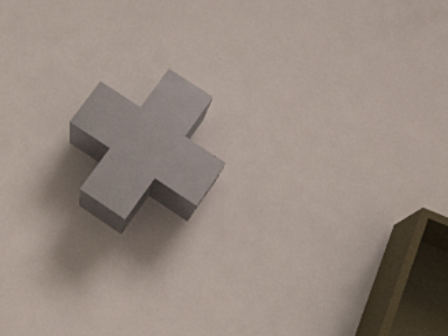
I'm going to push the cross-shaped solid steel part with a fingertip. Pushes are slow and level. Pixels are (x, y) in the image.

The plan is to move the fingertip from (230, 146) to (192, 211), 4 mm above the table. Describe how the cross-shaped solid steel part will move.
It slides, and turns clockwise by about 30° (seen from above).
